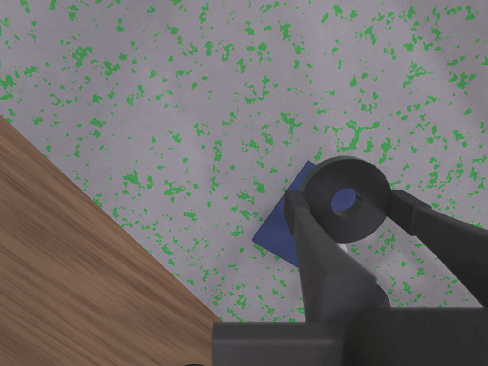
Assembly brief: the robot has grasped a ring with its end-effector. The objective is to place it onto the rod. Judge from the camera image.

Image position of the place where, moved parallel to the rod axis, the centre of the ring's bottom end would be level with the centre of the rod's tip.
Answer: (333, 188)
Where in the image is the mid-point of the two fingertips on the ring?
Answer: (342, 202)
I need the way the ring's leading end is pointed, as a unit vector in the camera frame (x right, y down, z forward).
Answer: [0.00, -0.27, 0.96]
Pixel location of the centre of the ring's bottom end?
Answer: (341, 197)
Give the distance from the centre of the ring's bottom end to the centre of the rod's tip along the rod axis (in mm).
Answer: 14.5 mm
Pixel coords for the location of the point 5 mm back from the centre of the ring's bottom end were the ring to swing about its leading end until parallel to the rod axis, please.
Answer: (344, 200)
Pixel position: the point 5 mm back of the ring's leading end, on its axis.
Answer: (344, 200)
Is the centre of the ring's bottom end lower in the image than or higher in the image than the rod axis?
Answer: Higher
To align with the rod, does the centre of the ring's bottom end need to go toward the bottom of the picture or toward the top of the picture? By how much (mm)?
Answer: Down, 41.4 mm
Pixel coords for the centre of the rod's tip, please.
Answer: (338, 252)
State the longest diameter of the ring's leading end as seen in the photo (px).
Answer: 87 px
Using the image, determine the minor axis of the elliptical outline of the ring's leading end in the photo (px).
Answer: 78 px
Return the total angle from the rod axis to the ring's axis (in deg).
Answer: 1°
